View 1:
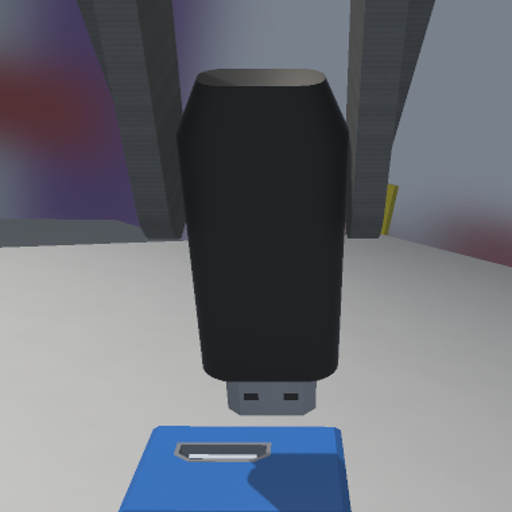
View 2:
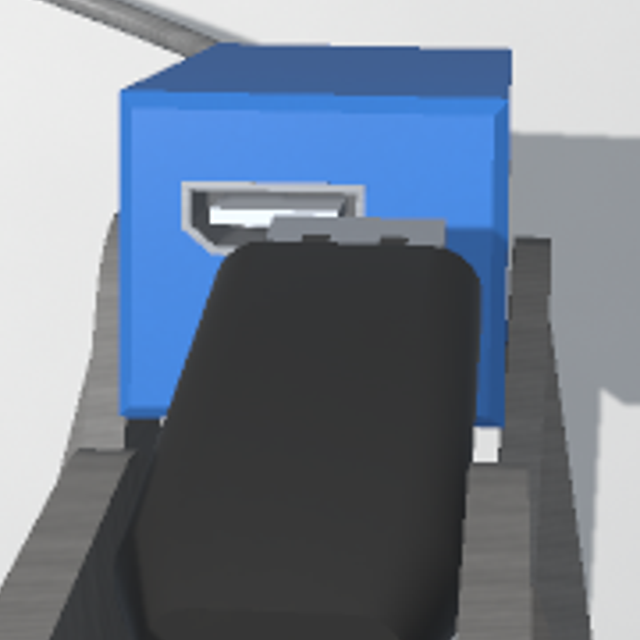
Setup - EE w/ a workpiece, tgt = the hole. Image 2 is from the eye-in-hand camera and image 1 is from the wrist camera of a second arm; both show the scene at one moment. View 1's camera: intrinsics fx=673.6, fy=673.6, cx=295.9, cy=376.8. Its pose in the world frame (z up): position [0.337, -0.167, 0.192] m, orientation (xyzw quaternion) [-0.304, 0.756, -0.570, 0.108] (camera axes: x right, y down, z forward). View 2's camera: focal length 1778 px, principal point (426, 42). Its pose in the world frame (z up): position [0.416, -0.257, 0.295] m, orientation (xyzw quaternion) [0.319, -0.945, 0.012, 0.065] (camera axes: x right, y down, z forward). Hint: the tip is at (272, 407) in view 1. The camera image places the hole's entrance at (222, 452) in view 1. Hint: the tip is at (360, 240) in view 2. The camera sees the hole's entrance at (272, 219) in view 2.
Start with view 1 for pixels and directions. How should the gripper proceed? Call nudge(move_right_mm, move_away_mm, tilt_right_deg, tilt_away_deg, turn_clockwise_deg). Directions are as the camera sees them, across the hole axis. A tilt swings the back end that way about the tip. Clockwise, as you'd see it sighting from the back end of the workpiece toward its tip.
nudge(-8.3, 0.7, 2, 16, 0)
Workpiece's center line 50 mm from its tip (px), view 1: (260, 79)
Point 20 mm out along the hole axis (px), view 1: (217, 338)
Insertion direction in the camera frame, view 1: [-0.01, 0.92, 0.39]
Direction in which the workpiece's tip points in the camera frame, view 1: [0.00, 0.77, 0.63]
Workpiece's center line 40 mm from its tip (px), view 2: (297, 545)
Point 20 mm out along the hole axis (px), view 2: (236, 267)
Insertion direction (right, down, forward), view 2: [0.05, -0.08, 1.00]
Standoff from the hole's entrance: 8 mm
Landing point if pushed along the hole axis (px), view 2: (368, 222)
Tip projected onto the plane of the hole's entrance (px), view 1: (272, 452)

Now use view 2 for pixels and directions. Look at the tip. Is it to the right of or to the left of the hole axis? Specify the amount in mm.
Right, 8 mm

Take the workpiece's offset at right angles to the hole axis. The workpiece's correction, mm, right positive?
-8 mm

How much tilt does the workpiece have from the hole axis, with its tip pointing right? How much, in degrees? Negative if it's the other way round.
0.7
